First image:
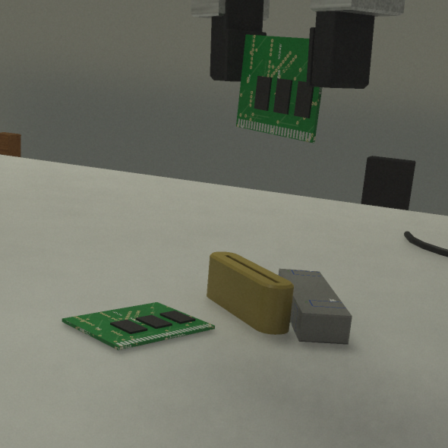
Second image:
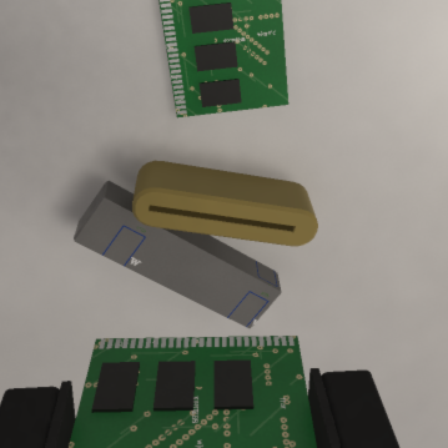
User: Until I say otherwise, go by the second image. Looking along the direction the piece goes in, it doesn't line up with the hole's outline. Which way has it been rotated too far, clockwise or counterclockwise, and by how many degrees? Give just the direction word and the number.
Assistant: counterclockwise 11
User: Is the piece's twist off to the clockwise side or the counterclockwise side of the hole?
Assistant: counterclockwise
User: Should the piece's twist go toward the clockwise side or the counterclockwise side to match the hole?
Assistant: clockwise
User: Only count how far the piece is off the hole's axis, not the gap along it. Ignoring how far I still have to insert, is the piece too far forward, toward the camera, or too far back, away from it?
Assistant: It's too far forward.
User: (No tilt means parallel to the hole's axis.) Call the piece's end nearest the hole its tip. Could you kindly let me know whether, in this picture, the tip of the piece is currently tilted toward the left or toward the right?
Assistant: The tip is tilted toward the right.
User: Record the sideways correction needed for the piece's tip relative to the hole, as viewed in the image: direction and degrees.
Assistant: Left, 2°
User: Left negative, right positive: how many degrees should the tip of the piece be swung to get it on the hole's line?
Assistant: -2°
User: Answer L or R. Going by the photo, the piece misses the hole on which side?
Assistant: L
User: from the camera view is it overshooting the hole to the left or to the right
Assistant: to the left
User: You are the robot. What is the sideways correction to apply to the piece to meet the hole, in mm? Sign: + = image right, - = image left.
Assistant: +9.7 mm
